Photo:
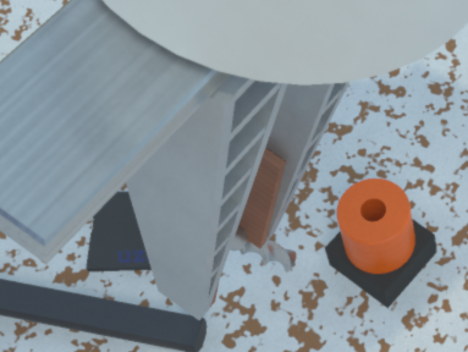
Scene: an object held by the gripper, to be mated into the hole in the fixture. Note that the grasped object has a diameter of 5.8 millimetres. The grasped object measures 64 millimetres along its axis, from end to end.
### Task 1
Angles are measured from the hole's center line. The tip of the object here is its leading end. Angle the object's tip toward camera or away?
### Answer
toward
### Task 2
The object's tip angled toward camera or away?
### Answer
away
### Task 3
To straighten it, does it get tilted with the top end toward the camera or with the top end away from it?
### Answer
Top away
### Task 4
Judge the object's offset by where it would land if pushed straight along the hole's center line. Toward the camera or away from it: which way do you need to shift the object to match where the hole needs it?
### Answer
Away
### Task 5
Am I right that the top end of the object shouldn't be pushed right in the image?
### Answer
No
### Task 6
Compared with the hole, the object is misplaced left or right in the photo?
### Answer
Left
